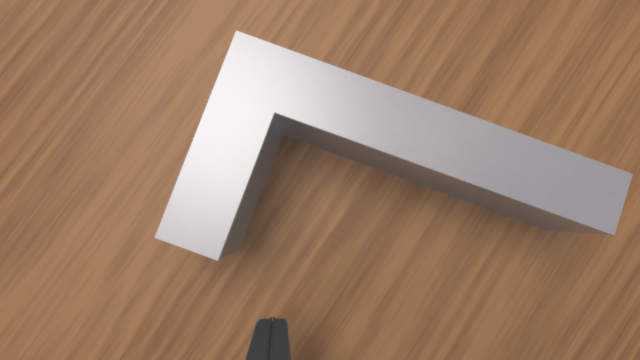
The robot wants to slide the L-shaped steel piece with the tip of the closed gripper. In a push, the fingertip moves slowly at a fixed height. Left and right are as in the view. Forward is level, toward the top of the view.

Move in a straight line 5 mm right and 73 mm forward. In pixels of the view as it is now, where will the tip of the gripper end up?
(293, 63)

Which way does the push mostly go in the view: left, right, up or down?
up

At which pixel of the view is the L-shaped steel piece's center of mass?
(361, 151)

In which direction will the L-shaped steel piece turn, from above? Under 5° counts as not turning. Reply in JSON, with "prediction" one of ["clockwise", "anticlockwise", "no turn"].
{"prediction": "clockwise"}
